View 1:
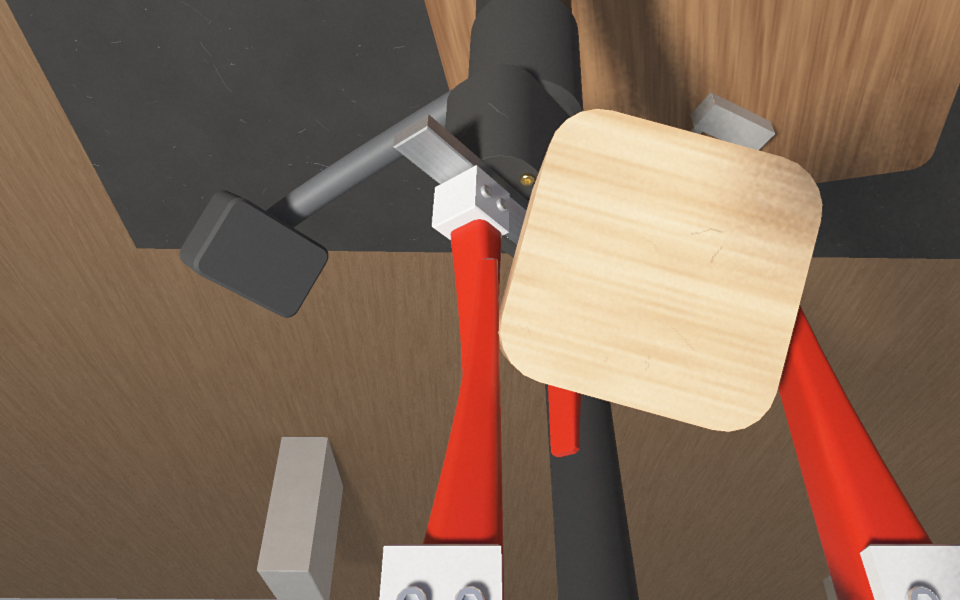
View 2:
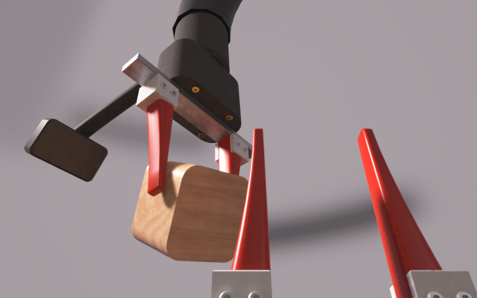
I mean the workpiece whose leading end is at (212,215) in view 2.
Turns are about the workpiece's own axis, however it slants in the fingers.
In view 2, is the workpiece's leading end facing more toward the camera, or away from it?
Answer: Toward
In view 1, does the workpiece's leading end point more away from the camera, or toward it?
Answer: Away
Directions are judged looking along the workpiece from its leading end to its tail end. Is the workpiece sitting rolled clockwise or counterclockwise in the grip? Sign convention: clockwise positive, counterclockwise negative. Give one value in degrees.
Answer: -15
